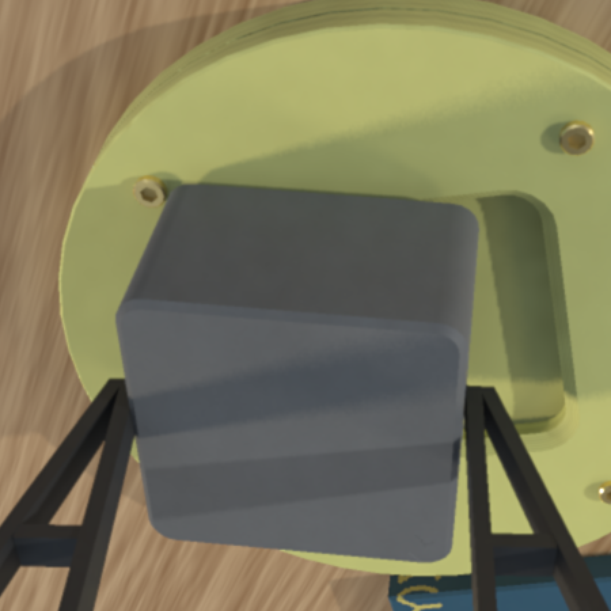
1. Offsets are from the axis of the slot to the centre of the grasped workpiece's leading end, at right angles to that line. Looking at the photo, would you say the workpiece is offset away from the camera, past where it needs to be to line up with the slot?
No
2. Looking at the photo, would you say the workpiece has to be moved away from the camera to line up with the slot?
Yes
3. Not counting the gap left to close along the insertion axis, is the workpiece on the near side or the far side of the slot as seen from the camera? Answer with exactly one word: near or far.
near
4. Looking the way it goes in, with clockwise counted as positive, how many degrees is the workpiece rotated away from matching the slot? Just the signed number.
+11.9
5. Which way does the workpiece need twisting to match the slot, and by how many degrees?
Counterclockwise, 11.9°
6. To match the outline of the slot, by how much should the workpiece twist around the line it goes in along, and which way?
Anticlockwise, 11.9°.
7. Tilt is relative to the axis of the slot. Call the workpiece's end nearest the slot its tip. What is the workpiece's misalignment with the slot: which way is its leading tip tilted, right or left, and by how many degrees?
Right, 1.6 degrees
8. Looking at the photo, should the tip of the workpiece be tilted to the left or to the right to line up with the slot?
To the left.
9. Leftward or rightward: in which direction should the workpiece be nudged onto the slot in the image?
Rightward
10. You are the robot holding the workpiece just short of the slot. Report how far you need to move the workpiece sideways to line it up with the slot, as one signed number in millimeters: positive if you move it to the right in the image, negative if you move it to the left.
+11.8 mm
